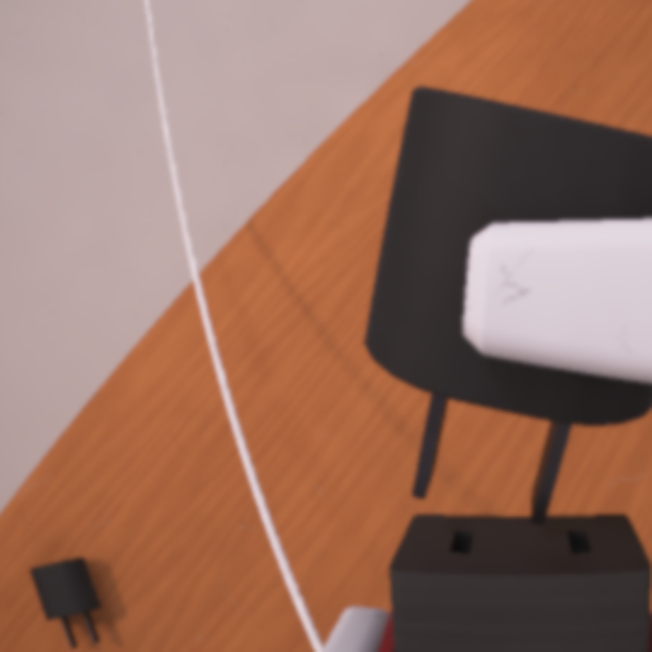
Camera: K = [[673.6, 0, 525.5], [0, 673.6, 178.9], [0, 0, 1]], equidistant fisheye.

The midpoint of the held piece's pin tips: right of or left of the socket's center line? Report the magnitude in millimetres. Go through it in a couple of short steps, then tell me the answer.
Tip at [479, 498], socket at [520, 542]
Gap along the axis ≈ 4.9 mm
Pushed straight in, it lands at [480, 539]
Its miss has a component of 40.3 px left
Scale that way ≈ 9.16 px/mm
Offset = 40.3 / 9.16 = 4.4 mm
=> 4.4 mm left

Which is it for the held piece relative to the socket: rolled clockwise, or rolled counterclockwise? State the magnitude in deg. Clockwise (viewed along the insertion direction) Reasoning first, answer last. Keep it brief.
Across its tip, its midline runs from [416, 484] to [543, 511]
Matched to the socket, that would run from [415, 484] to [543, 511]
So it's rolled about 1° clockwise
=> 1° clockwise

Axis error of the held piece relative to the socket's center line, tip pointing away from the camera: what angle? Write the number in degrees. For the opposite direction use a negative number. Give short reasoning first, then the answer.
If it were straight, the held piece would be seen about 72° from end-on
It's seen about 58° from end-on
Its back end leans 72 - 58 = 14° toward the camera, so its tip points away from the camera
=> 14

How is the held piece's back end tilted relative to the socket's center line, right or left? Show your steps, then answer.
Tip at [479, 498]
30 mm back along its center line: [540, 236]
If it were straight, that would be at [479, 226]
The difference has a component of 60.6 px right
At about 9.82 px/mm, that's 60.6 / 9.82 = 6.2 mm
Its back end leans asin(6.2 / 30) = 12° that way, so its tip points left
=> right
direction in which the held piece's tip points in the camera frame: [-0.22, 0.97, 0.09]
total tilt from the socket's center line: 19°
